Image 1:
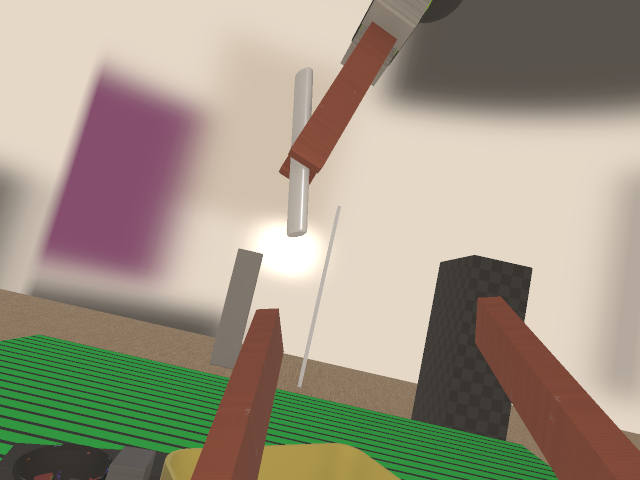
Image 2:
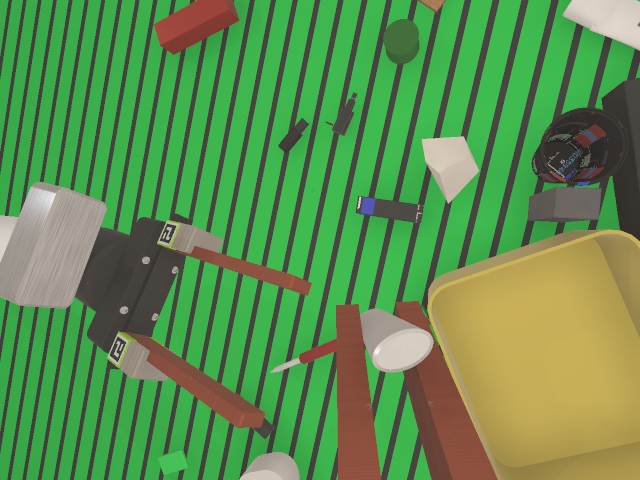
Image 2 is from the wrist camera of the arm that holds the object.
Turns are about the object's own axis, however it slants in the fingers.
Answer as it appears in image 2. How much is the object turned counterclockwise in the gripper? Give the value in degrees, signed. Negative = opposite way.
21

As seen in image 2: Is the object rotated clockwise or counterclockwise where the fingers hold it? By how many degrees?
counterclockwise, 21°

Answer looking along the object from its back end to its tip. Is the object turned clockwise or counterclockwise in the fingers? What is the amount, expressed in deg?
counterclockwise, 21°
